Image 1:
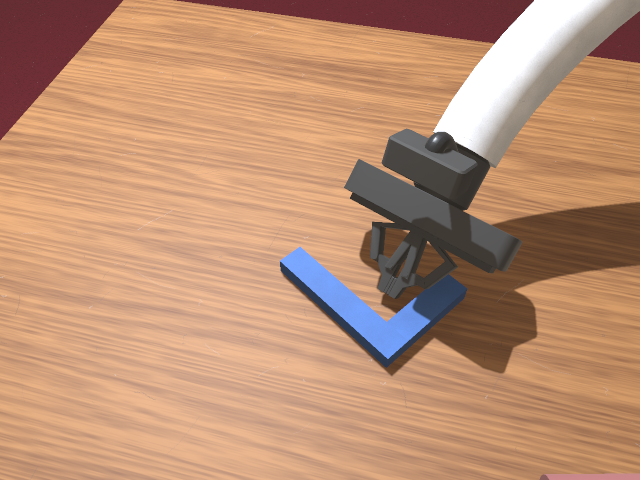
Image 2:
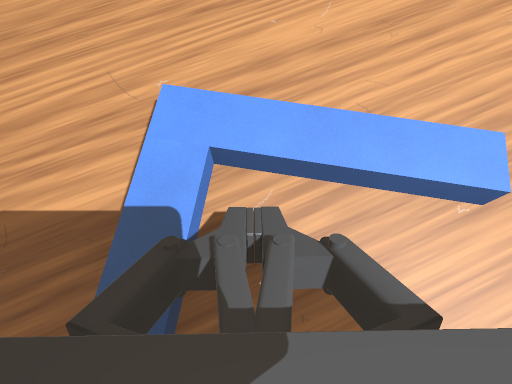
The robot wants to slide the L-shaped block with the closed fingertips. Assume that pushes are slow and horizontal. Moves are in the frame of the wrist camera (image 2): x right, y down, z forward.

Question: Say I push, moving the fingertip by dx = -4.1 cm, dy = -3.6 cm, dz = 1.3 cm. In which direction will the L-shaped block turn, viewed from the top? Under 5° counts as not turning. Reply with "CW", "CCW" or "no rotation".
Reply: CW

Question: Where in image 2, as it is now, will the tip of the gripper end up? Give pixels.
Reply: (146, 123)
